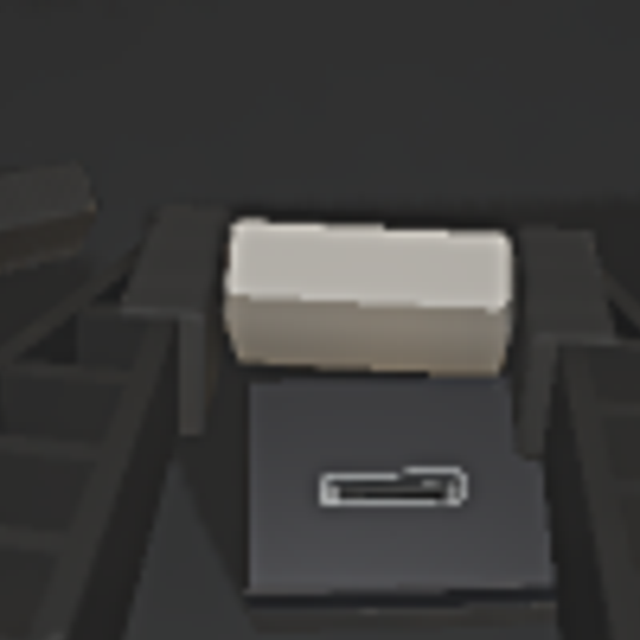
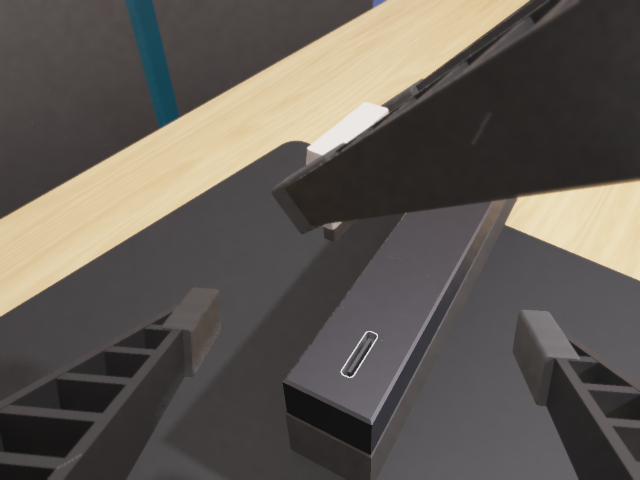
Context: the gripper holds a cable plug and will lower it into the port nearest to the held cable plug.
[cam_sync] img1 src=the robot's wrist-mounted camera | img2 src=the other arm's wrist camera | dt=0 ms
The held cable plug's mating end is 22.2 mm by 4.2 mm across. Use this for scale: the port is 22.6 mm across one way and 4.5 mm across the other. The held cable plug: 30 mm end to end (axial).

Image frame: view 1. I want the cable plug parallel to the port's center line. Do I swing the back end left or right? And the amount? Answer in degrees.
2° right
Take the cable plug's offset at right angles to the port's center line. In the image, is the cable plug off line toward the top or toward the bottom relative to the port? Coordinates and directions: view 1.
Toward the top
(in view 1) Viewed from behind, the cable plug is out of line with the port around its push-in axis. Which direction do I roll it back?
Counterclockwise
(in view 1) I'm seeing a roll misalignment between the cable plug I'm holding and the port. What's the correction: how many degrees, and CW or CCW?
5° CCW
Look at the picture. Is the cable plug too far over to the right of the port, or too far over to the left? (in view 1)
left
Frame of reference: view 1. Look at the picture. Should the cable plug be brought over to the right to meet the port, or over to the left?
right
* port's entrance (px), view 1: [393, 488]
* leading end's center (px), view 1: [370, 354]
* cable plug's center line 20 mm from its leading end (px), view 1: [369, 299]
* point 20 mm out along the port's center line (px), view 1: [399, 460]
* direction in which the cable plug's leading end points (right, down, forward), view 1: [0.08, 0.47, 0.88]
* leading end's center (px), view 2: [350, 218]
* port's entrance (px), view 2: [359, 353]
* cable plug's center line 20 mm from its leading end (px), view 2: [349, 161]
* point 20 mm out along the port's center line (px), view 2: [360, 318]
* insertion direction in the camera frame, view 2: [0.04, 0.75, 0.66]
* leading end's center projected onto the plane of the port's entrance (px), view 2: [351, 363]
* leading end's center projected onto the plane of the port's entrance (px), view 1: [358, 484]
